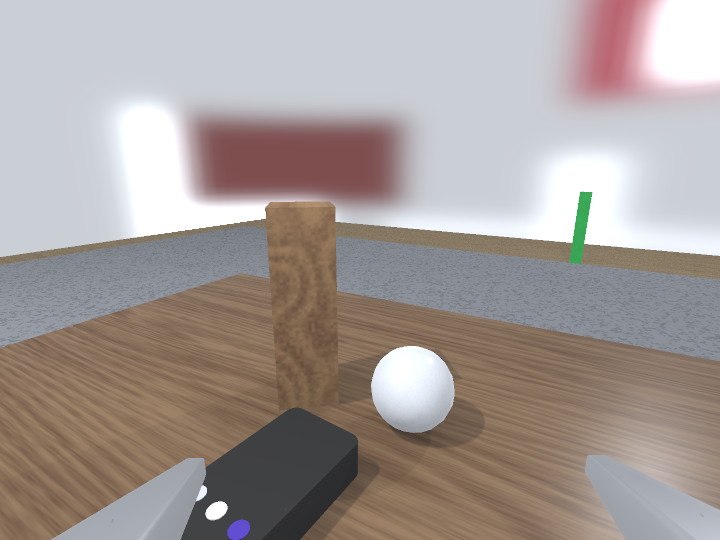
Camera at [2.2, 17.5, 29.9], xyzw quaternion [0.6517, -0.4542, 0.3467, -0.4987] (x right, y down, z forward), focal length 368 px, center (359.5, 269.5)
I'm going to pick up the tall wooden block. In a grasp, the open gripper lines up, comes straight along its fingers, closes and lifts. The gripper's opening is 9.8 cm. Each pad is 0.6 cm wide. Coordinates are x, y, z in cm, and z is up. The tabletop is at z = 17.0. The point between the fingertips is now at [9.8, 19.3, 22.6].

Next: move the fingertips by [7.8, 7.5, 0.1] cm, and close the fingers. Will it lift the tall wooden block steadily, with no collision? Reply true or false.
false

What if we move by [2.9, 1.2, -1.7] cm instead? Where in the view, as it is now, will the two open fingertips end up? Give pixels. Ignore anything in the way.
[242, 436] and [521, 434]

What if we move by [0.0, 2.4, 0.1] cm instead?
[136, 441] and [489, 438]

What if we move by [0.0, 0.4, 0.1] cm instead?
[192, 460] and [568, 457]

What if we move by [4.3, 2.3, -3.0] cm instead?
[245, 435] and [487, 433]

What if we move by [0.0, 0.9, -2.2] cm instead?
[188, 522] and [537, 519]

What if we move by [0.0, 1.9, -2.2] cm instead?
[160, 511] and [498, 508]
